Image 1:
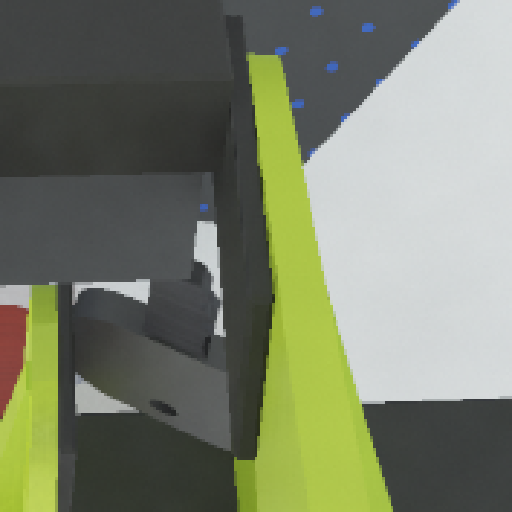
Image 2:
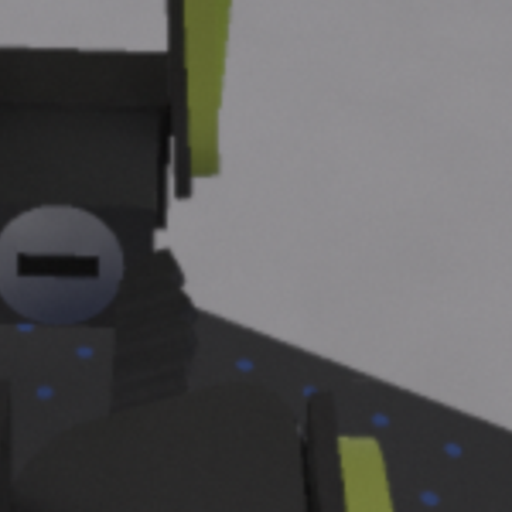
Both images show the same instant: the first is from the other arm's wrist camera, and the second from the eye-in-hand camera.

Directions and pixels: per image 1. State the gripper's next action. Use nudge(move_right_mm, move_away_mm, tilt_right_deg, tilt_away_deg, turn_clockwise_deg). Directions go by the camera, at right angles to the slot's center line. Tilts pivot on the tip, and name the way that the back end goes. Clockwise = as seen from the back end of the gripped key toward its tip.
nudge(-12.0, 2.3, 1, -9, 22)
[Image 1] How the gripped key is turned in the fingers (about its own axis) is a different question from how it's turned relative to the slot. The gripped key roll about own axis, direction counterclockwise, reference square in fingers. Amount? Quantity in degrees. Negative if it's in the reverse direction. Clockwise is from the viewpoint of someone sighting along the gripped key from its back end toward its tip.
+22
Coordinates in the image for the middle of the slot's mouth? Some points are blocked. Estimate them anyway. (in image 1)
(90, 210)
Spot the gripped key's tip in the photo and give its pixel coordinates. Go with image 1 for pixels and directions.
(192, 271)
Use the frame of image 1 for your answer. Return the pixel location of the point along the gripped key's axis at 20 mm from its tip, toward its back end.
(179, 334)
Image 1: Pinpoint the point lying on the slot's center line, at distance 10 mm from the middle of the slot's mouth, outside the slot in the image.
(88, 260)
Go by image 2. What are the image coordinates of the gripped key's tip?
(161, 258)
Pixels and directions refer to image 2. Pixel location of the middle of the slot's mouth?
(57, 265)
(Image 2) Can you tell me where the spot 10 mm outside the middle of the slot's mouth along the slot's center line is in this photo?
(48, 323)
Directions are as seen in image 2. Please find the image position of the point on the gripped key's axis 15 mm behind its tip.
(158, 370)
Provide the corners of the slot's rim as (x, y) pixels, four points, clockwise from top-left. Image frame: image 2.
(16, 252), (98, 255), (98, 278), (16, 275)
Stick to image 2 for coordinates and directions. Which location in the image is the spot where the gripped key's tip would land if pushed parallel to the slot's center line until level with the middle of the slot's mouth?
(162, 234)
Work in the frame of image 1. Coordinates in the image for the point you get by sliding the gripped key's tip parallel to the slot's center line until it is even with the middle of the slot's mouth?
(195, 248)
